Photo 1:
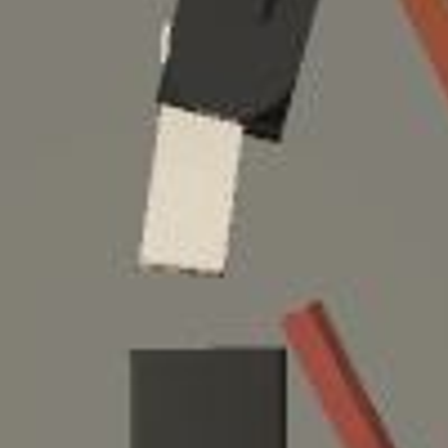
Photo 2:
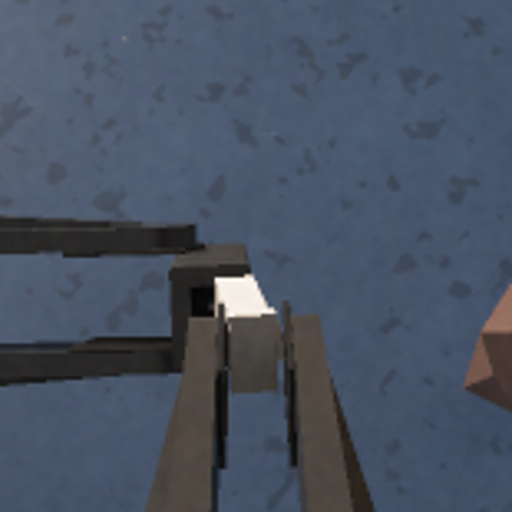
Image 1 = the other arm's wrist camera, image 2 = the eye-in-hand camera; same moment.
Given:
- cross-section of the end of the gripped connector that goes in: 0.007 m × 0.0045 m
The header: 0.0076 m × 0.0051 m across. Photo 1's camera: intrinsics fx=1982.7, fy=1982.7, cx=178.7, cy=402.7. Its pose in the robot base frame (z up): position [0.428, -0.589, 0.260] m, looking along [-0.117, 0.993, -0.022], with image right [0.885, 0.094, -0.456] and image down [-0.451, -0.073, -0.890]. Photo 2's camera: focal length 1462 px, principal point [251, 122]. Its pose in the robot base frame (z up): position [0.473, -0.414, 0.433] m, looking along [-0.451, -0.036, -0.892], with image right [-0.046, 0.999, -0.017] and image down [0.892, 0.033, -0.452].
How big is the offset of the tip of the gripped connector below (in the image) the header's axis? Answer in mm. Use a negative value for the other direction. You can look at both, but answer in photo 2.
-2.2
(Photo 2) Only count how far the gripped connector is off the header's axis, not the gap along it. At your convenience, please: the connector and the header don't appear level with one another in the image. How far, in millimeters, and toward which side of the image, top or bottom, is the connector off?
Toward the top, 2.2 mm
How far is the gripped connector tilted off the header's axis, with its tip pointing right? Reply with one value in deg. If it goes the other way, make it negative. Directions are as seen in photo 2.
-5
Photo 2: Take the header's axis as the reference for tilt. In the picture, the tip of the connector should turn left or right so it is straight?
right
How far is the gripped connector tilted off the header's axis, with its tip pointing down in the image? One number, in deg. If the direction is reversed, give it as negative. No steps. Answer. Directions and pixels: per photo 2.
-9
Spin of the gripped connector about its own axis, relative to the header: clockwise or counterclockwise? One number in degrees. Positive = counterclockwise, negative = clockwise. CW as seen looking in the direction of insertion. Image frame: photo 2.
0
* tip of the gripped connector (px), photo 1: [181, 270]
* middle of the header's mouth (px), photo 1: [207, 349]
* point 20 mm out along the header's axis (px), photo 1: [202, 108]
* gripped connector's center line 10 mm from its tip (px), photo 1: [197, 154]
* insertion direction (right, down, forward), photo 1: [0.02, 1.00, 0.02]
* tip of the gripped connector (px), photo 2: [234, 305]
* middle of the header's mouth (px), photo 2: [212, 316]
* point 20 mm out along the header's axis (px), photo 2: [211, 338]
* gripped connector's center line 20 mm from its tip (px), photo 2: [253, 353]
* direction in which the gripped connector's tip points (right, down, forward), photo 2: [-0.11, -0.14, 0.98]
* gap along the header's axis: 6.7 mm
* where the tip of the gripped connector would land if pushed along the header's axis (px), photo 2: [234, 299]
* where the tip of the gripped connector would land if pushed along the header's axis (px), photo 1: [183, 349]
